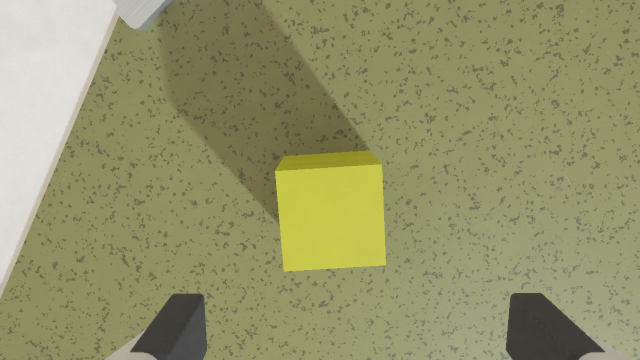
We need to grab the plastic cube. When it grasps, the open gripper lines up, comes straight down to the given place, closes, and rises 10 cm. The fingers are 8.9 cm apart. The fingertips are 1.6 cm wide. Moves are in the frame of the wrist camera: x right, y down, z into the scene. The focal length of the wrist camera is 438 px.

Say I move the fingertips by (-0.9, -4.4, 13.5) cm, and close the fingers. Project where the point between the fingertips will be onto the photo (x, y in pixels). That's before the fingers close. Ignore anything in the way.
(322, 176)

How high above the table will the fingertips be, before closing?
1.3 cm

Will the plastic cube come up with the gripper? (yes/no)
yes

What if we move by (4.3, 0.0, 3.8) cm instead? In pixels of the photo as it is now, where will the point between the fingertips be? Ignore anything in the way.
(458, 290)

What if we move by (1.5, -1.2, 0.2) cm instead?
(406, 278)
